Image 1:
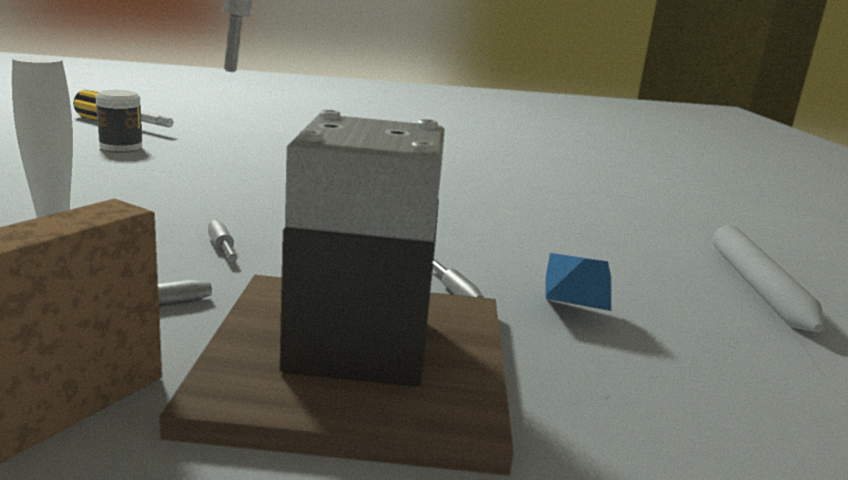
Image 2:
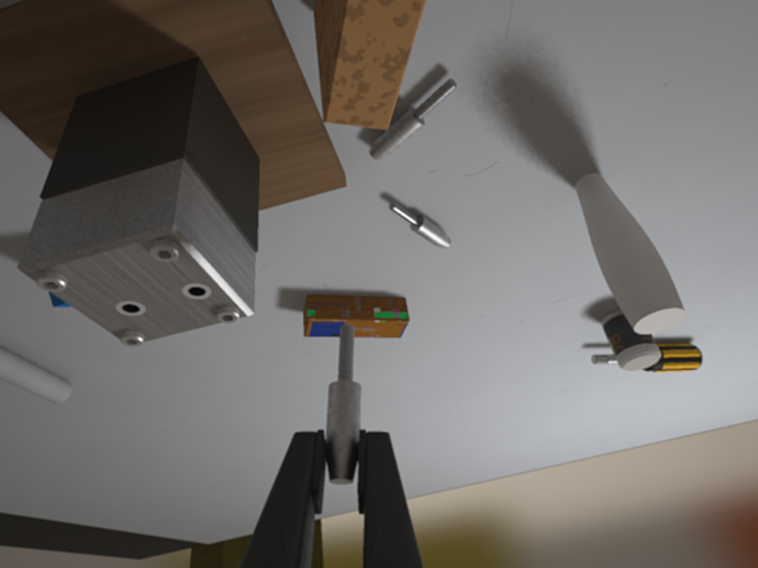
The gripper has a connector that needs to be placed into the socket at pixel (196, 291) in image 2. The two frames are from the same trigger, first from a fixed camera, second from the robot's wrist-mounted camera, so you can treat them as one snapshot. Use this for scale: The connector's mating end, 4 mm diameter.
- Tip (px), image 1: (230, 71)
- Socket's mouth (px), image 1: (331, 126)
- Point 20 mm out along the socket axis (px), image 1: (334, 57)
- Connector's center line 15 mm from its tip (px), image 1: (235, 23)
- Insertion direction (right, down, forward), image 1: [-0.09, 0.93, 0.35]
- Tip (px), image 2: (347, 326)
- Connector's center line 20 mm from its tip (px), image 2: (344, 394)
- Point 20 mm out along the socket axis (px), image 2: (190, 357)
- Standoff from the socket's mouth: 10.3 mm
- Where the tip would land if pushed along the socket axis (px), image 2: (344, 295)
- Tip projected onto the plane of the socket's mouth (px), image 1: (230, 103)
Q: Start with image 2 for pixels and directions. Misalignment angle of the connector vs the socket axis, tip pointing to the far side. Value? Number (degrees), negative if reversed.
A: -2.1
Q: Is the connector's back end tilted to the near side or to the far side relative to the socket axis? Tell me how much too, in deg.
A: 2.1° to the far side
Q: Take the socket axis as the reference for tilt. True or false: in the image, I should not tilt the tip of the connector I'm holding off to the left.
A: False
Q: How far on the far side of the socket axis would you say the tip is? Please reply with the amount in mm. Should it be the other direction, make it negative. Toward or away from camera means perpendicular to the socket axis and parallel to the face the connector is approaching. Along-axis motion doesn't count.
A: 2.6
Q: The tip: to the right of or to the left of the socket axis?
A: Right
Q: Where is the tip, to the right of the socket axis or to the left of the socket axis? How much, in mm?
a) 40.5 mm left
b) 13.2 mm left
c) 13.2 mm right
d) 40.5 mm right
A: d
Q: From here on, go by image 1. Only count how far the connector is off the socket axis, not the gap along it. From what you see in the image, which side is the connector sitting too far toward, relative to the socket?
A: The left
